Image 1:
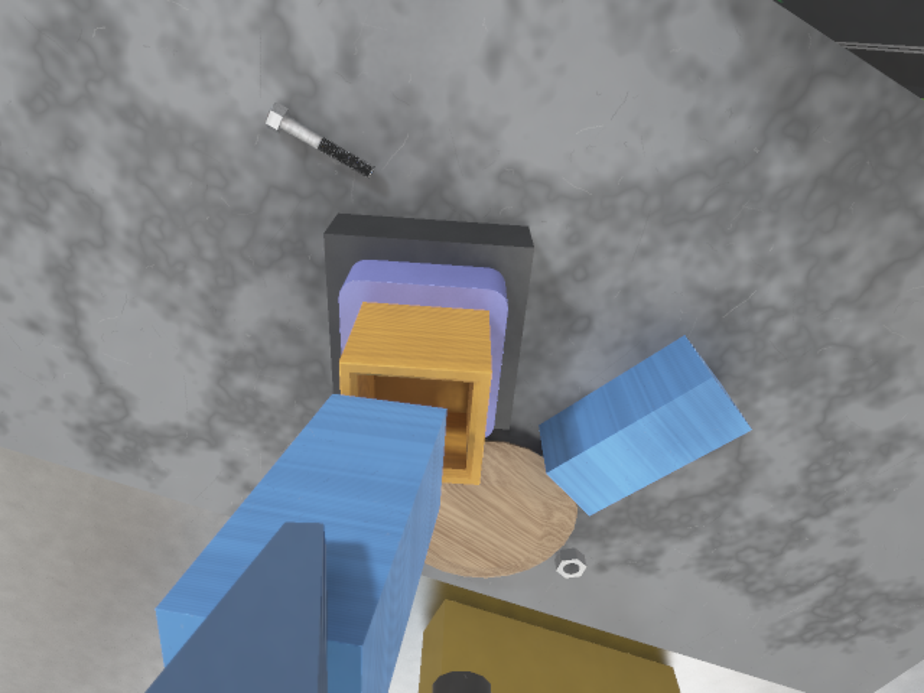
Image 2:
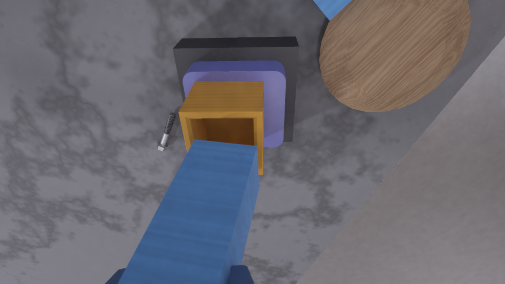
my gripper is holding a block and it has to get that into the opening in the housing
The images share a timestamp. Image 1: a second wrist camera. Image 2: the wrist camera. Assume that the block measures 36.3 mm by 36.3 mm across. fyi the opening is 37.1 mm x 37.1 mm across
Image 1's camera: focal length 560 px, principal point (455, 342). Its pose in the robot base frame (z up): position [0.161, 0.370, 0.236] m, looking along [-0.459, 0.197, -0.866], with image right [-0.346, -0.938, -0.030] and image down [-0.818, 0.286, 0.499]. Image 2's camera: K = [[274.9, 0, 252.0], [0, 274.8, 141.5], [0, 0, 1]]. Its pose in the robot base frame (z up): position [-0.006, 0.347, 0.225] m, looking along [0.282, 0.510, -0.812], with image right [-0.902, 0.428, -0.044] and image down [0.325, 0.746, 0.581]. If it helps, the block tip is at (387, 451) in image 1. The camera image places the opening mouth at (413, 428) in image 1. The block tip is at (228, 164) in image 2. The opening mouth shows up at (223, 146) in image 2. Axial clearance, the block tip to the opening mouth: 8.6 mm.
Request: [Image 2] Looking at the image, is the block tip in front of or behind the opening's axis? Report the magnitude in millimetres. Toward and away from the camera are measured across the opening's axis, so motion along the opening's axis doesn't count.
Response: 6.5 mm behind
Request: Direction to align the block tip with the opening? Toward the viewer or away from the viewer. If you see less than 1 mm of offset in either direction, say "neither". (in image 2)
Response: Toward
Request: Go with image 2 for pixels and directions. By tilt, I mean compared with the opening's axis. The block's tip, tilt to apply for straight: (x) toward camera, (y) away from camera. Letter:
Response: y
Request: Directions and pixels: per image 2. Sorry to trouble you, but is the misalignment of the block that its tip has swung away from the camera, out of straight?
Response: No
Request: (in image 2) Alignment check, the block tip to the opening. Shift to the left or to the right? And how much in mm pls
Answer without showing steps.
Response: 5.0 mm left
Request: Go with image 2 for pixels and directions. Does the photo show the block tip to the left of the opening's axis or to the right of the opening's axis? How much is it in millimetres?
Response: 5.0 mm right
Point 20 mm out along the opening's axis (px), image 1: (407, 470)
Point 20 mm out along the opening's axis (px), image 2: (219, 167)
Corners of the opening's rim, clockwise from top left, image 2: (189, 120), (253, 120), (254, 169), (198, 168)
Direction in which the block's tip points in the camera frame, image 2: [0.20, -0.67, 0.71]
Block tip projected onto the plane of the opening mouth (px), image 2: (230, 155)
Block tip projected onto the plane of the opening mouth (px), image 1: (391, 434)
